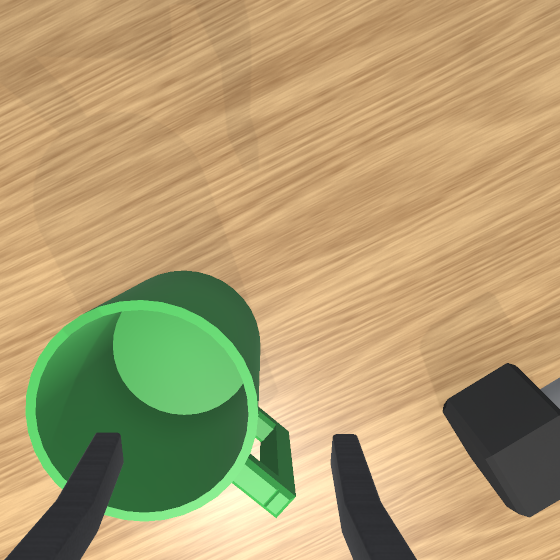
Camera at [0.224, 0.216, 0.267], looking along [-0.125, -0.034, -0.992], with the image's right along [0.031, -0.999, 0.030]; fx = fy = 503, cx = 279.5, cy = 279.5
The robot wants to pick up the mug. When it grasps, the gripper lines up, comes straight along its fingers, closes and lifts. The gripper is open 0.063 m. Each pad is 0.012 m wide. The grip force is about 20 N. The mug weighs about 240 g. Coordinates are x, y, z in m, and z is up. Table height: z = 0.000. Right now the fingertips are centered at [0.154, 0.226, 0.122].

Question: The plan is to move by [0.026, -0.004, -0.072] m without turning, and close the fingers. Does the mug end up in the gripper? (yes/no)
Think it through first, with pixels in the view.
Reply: Open fingertips: [176, 315] and [320, 317]
Their height above the table: 0.050 m
Way in: clear.
The fingers overlap it by 0.047 m from their tips.
Width at the pads: 0.013 m
Once gripped, the pads press on it head-on.
Weight: about 240 g
Center of mass: [181, 376]
The pads can hold that.
Answer: yes

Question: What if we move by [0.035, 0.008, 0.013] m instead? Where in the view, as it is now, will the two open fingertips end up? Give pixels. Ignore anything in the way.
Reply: [77, 344] and [313, 347]

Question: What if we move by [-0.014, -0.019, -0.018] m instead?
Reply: [193, 465] and [377, 466]

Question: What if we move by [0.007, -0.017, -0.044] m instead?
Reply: [199, 380] and [361, 382]

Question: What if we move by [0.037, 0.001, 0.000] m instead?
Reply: [116, 327] and [332, 330]

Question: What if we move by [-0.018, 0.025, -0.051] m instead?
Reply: [94, 431] and [250, 432]

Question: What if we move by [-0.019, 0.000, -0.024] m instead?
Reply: [142, 468] and [320, 469]
